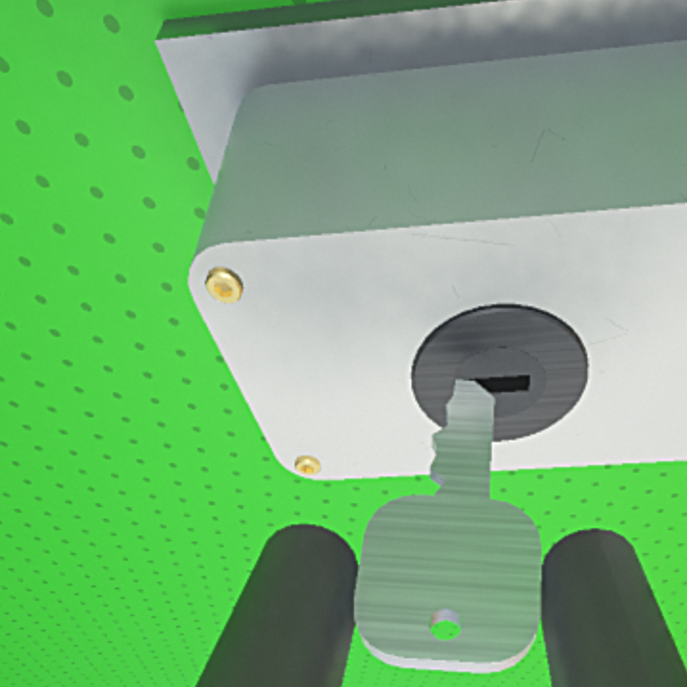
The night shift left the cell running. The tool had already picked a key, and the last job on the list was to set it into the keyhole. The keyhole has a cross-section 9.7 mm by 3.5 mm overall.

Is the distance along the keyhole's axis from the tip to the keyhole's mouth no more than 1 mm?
No
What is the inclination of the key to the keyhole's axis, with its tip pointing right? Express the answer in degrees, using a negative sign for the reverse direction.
4.2
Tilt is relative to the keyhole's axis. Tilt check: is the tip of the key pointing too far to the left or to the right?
right
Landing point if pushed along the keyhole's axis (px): (464, 358)
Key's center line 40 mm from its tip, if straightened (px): (468, 637)
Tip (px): (464, 387)
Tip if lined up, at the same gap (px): (500, 412)
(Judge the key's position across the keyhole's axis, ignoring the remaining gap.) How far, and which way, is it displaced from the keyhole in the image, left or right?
5.3 mm left
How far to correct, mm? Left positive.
-5.3 mm
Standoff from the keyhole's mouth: 5.9 mm
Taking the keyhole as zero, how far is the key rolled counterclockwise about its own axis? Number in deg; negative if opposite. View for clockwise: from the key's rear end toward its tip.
-5.3
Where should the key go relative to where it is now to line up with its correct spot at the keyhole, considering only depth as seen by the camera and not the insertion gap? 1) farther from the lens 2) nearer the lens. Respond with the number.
1
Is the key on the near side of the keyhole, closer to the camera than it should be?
Yes
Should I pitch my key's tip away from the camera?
Yes.
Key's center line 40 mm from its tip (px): (444, 640)
